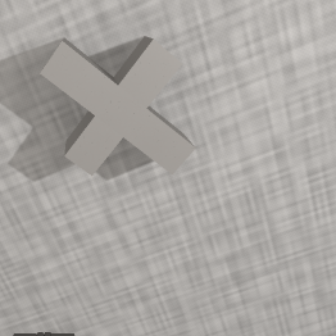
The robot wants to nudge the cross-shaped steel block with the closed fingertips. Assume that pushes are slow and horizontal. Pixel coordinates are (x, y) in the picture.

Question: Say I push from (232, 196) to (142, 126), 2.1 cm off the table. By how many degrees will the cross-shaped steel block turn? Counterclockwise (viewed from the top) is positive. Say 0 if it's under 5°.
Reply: 0
